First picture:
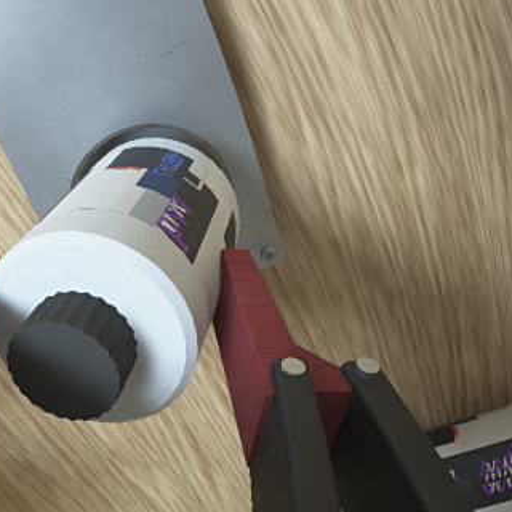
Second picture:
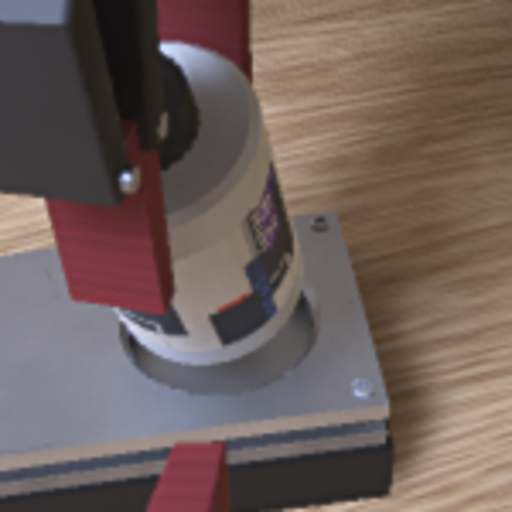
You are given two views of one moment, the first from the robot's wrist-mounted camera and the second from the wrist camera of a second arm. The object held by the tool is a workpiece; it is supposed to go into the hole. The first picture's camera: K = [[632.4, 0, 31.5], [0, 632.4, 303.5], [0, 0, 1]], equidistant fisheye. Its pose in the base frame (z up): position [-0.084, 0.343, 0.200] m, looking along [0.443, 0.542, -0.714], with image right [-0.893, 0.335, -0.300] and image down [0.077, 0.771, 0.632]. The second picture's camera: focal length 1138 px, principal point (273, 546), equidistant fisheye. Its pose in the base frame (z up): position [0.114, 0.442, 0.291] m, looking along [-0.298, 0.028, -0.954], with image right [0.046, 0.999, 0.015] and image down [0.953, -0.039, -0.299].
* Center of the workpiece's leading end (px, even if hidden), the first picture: (161, 213)
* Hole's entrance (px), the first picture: (152, 202)
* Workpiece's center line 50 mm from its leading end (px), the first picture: (112, 293)
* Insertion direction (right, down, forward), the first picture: [0.08, -0.57, 0.82]
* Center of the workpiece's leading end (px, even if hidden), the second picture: (210, 281)
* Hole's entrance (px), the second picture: (219, 317)
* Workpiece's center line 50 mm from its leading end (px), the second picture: (165, 180)
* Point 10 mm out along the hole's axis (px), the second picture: (217, 291)
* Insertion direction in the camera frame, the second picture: [0.02, 0.52, 0.85]
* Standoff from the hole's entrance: 0.0117 m
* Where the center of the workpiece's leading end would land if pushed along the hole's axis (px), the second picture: (213, 312)
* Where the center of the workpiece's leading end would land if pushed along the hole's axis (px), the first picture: (157, 196)
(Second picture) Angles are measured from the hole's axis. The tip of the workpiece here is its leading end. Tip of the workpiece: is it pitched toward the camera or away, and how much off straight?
Away, 17.3°
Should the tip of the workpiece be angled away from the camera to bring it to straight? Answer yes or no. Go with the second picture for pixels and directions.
no
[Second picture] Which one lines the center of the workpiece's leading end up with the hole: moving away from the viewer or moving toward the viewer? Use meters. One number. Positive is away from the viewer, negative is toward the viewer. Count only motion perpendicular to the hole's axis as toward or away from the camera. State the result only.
-0.0023
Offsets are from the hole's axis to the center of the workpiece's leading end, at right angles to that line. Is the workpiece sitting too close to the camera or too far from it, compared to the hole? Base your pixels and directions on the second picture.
Too far
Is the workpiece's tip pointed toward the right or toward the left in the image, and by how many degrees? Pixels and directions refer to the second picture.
Toward the right, 9.0°
